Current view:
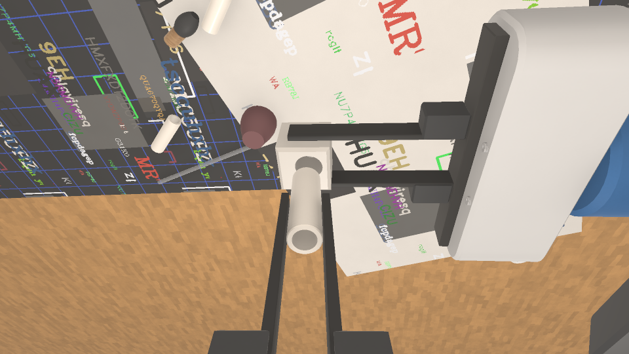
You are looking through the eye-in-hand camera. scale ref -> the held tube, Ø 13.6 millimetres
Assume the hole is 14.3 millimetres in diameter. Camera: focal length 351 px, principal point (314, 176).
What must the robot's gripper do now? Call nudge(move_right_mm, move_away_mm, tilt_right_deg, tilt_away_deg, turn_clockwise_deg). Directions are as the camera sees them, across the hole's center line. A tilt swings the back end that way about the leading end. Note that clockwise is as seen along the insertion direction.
nudge(0.3, 1.9, -3, 13, 0)

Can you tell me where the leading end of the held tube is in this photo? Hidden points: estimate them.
(306, 179)

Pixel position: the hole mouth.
(308, 167)

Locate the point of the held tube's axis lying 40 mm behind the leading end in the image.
(305, 228)

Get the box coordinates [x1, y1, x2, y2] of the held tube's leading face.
[292, 167, 320, 191]

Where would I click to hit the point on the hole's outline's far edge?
(307, 177)

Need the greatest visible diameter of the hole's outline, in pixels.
28 px

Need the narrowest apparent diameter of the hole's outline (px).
21 px

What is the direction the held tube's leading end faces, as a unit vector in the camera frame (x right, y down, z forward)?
[-0.01, -0.46, 0.89]

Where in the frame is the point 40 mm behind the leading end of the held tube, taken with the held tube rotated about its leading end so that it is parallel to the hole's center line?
(297, 244)

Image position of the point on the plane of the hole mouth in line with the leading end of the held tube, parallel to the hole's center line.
(308, 164)

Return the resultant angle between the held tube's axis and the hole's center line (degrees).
13.2°
